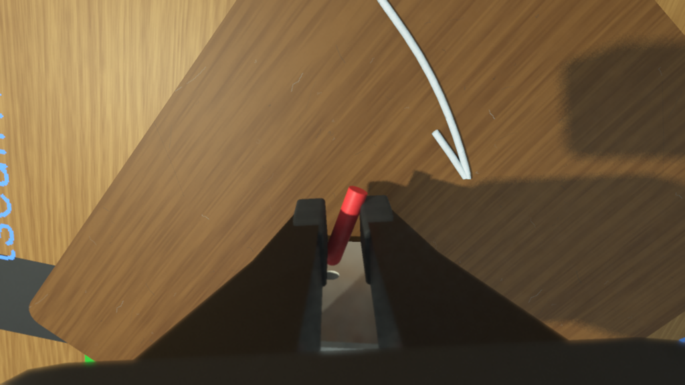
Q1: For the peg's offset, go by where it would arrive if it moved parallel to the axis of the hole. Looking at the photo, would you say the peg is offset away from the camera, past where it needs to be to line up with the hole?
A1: No
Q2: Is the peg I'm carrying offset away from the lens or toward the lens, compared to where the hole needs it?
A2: It's offset toward the lens.
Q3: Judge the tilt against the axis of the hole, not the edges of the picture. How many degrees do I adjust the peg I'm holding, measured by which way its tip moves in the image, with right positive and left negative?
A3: 18°
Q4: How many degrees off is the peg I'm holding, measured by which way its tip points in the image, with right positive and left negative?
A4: -18°
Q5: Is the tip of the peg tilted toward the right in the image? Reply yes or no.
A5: no
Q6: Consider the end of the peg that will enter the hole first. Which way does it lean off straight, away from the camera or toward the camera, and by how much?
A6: Away from the camera, 4°
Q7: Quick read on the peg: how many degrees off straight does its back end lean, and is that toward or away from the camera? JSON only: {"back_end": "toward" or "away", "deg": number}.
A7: {"back_end": "toward", "deg": 4}
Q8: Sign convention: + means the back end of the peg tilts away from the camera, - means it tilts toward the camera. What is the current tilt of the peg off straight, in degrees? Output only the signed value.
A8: -4
